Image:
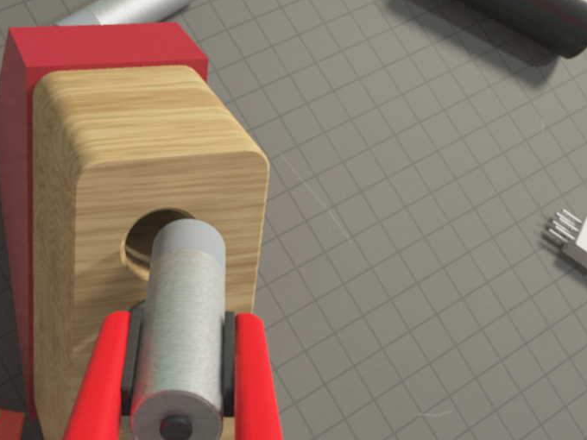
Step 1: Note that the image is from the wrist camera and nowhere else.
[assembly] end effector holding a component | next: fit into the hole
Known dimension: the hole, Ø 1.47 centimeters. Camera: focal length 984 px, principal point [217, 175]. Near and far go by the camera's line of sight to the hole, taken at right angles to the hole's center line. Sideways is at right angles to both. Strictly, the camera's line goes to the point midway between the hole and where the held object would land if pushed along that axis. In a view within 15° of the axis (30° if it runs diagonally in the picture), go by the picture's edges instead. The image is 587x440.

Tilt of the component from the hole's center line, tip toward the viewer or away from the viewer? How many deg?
9 deg away
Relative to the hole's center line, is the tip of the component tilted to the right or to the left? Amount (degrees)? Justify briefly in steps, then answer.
Tip at [189, 249]
50 mm back along its center line: [176, 426]
If it were straight, that would be at [287, 417]
The difference has a component of 100.6 px to the left
At about 6.57 px/mm, that's 100.6 / 6.57 = 15.3 mm
Its tail end leans asin(15.3 / 50) = 18° that way, so its tip points to the right
Answer: 18 deg right
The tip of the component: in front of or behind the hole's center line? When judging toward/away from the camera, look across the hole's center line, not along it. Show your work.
Tip at [189, 249], hole at [162, 244]
Gap along the axis ≈ 2.3 mm
Pushed straight in, it lands at [185, 243]
Its miss has a component of 10.1 px away from the viewer
Scale that way ≈ 4.08 px/mm
Offset = 10.1 / 4.08 = 2.5 mm
Answer: behind
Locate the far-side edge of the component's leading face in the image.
[202, 277]
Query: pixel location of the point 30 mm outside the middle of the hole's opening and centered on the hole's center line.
[211, 335]
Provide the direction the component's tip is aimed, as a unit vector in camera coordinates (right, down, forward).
[0.01, -0.47, 0.88]
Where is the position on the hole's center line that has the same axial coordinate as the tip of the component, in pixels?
[165, 251]
